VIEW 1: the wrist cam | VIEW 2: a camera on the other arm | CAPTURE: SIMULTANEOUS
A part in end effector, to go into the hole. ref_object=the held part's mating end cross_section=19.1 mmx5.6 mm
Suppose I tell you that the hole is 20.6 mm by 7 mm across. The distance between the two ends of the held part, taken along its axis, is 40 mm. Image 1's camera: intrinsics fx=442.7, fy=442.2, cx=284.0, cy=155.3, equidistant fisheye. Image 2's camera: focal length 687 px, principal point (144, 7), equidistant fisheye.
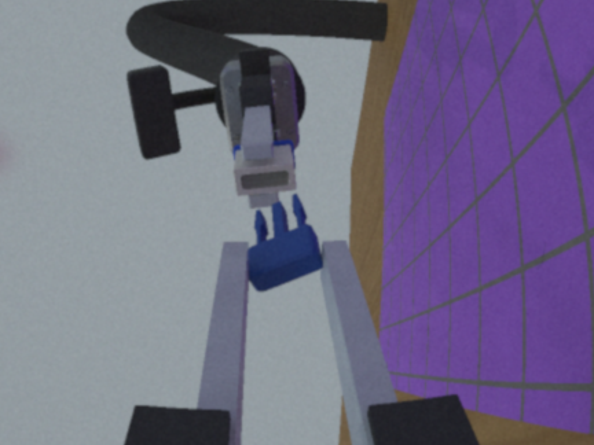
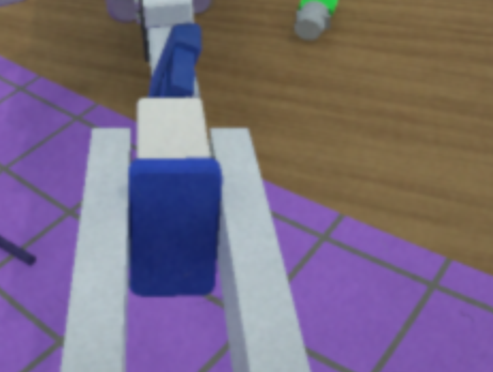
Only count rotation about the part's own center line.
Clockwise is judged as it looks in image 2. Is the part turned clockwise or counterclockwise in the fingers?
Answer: clockwise
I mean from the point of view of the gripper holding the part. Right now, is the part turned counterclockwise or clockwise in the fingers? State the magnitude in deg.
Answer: 25.4° counterclockwise
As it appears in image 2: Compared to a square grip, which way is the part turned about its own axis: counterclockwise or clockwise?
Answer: clockwise
